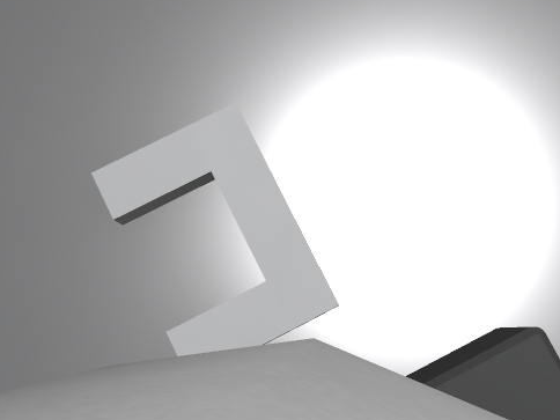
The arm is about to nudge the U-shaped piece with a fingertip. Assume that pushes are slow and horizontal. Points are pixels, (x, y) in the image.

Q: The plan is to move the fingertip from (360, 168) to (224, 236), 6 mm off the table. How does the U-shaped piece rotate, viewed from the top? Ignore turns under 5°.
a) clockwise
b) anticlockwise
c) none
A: c
